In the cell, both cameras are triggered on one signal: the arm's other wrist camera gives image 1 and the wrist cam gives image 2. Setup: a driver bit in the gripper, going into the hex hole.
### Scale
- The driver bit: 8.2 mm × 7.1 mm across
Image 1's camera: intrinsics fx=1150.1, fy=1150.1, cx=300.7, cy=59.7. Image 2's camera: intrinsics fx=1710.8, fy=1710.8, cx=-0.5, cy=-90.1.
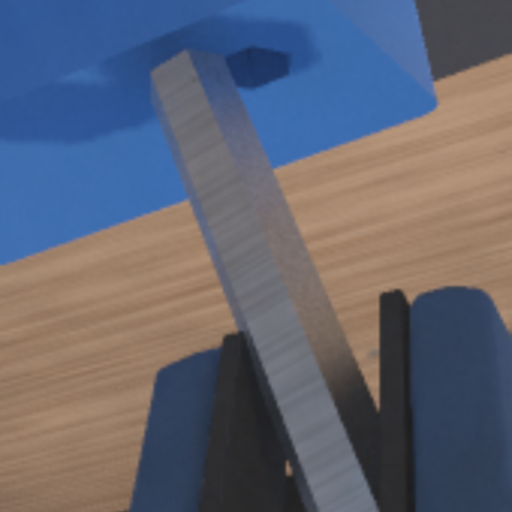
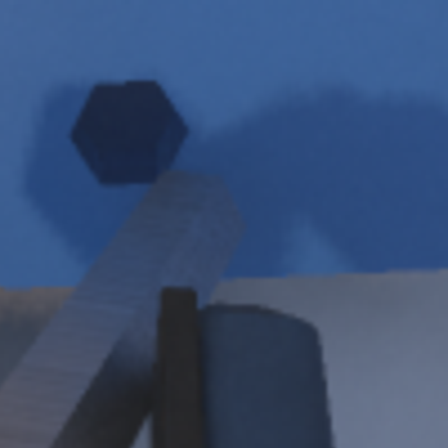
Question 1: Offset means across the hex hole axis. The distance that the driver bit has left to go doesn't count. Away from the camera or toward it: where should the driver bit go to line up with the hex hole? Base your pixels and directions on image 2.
Toward it
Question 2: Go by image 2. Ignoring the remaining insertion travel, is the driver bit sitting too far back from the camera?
Yes.
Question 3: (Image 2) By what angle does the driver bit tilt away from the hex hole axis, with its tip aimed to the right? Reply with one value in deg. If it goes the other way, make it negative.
15
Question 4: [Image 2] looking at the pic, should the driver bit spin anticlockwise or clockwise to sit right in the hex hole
anticlockwise
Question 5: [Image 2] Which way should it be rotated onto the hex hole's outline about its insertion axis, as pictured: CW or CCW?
CCW
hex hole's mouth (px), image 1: (251, 68)
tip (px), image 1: (184, 73)
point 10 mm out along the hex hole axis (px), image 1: (264, 160)
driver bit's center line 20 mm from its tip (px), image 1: (256, 248)
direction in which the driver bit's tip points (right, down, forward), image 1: [-0.36, -0.74, 0.57]
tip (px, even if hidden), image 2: (191, 218)
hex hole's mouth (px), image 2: (128, 133)
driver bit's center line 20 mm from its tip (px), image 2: (126, 320)
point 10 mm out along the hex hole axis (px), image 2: (133, 170)
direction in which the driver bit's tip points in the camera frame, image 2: [0.30, -0.14, 0.94]
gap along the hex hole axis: 1.4 mm
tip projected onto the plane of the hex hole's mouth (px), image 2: (190, 212)
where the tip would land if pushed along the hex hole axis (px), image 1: (183, 60)
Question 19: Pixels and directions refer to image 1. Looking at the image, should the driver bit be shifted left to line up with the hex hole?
No
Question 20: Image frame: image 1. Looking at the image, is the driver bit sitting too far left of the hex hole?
Yes
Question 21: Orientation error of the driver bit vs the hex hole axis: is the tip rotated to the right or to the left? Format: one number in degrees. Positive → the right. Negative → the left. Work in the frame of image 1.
-13
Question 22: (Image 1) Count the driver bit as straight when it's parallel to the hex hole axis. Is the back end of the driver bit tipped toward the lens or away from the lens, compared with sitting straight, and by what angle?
Toward the lens, 8°
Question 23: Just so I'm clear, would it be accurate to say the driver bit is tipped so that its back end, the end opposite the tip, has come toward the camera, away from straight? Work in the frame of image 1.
Yes
